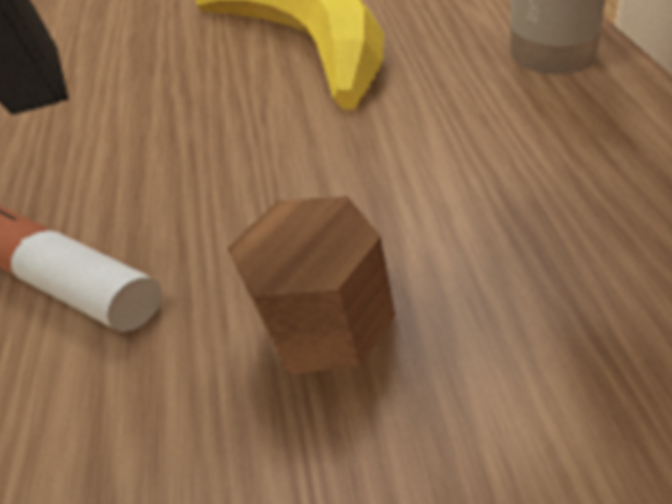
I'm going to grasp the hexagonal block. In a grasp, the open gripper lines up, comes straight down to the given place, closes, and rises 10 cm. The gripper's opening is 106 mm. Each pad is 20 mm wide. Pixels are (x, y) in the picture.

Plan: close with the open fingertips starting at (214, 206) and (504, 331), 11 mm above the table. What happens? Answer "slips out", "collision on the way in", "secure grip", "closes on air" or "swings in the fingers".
secure grip
